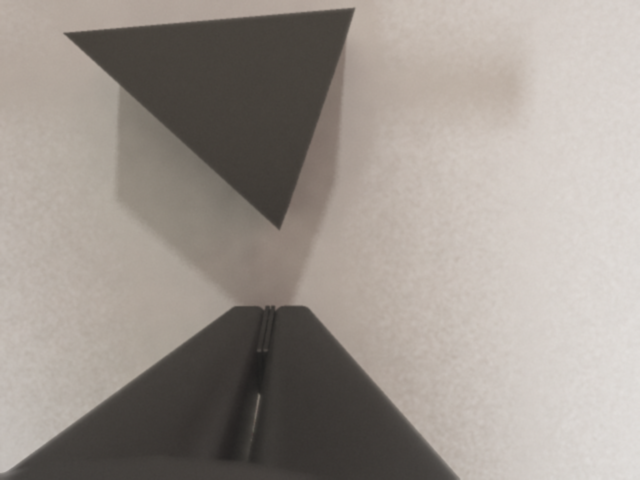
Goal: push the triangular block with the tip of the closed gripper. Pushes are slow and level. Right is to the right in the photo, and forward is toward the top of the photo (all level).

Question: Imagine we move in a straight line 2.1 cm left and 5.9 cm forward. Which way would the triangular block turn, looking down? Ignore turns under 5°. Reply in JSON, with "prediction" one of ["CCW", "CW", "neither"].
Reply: {"prediction": "CW"}

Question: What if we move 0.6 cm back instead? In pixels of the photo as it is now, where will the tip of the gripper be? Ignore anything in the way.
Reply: (271, 350)

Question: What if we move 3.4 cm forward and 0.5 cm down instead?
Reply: (269, 162)

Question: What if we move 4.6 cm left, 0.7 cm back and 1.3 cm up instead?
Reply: (25, 389)
